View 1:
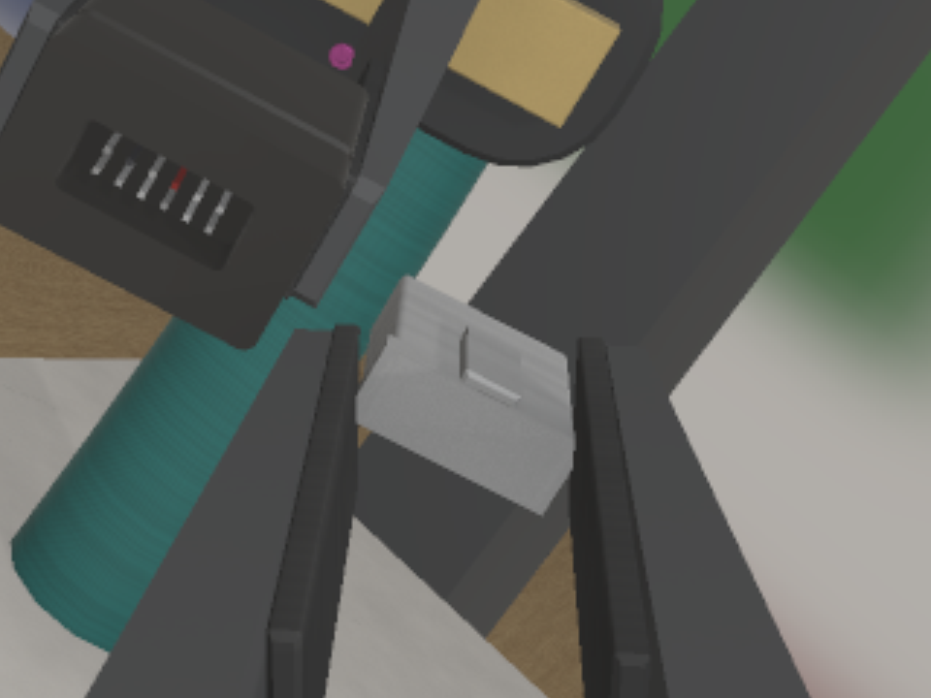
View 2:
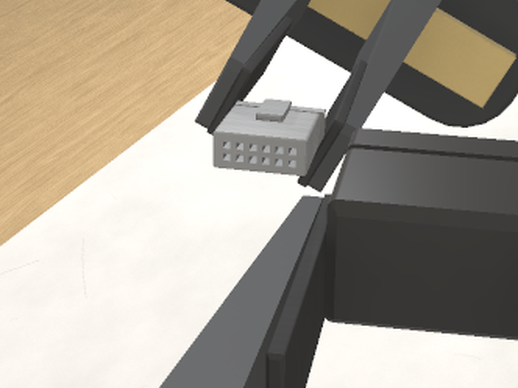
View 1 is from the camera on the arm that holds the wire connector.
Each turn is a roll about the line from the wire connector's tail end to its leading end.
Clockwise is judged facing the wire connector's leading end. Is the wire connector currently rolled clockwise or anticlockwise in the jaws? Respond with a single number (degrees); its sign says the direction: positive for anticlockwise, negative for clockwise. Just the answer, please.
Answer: +26
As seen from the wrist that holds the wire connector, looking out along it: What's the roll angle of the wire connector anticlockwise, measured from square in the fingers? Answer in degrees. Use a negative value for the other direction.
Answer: -26
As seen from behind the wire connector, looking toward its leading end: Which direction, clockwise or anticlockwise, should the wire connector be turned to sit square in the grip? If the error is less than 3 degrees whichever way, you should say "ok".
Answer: Anticlockwise
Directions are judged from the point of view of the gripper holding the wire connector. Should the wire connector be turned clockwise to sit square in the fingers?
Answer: No
